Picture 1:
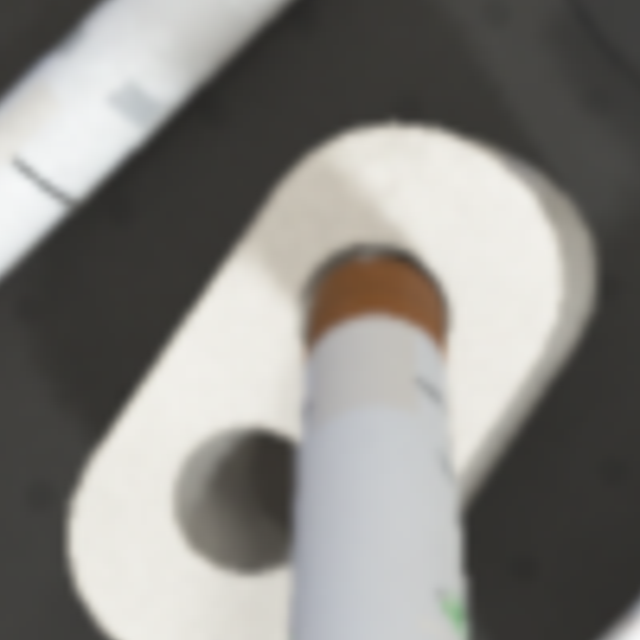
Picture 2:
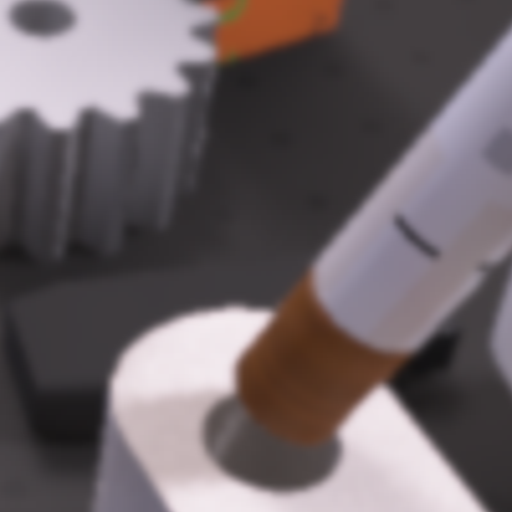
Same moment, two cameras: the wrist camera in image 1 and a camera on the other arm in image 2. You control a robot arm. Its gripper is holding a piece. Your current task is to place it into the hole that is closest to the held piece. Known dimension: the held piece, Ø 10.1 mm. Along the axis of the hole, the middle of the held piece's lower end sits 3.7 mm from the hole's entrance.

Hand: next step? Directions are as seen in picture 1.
Tilt the piece's back end 9 deg left and 20 deg up in the image, pivoting on its leading end. Shift the piece 0.09 cm left. Then guide it straight in.
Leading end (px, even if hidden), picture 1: (376, 314)
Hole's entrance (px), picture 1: (373, 317)
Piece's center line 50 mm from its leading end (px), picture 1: (377, 613)
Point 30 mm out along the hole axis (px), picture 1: (293, 328)
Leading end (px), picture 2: (279, 402)
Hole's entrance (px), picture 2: (271, 439)
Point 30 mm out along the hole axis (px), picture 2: (334, 167)
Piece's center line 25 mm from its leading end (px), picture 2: (454, 205)
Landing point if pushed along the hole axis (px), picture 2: (272, 431)
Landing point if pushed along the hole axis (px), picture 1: (385, 313)
